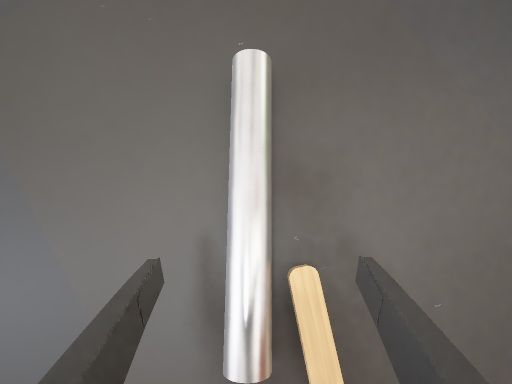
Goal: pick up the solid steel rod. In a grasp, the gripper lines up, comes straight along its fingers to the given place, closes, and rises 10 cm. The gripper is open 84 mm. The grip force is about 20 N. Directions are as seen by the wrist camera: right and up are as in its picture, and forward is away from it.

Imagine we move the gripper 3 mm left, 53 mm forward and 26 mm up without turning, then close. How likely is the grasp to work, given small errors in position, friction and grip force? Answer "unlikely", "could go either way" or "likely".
likely
